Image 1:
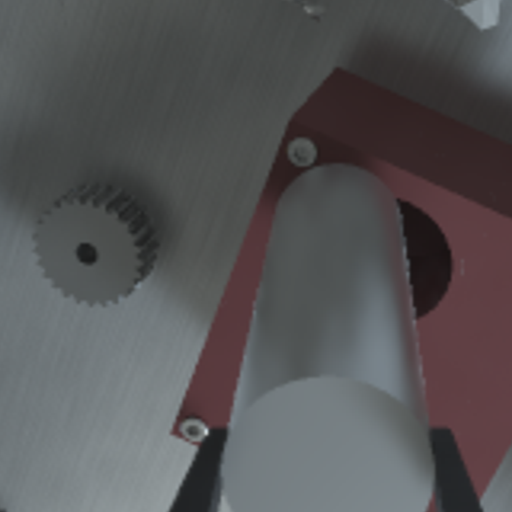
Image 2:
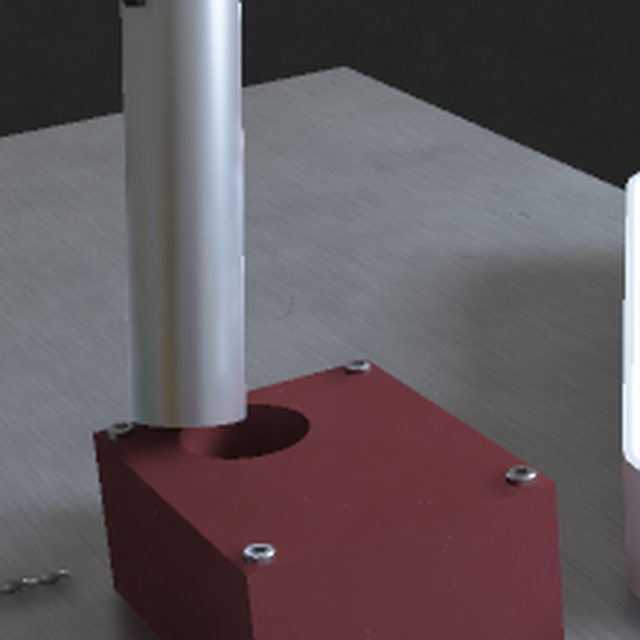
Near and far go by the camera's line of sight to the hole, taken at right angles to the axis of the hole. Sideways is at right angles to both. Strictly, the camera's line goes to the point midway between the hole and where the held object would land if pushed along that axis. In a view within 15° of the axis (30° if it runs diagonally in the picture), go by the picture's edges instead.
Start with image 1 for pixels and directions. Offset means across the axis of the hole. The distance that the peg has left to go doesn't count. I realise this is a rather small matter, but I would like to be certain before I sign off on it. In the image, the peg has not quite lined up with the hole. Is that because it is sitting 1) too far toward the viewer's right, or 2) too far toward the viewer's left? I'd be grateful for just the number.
2
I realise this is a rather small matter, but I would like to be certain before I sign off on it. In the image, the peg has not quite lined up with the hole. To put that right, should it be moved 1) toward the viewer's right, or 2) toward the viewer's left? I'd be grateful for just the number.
1
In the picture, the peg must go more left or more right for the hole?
More right
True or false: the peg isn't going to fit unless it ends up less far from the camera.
False
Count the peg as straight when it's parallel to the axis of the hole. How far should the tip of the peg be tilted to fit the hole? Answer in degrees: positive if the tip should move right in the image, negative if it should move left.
+9°
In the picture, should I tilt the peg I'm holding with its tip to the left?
No
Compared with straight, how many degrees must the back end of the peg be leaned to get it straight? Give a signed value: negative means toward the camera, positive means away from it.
+11°
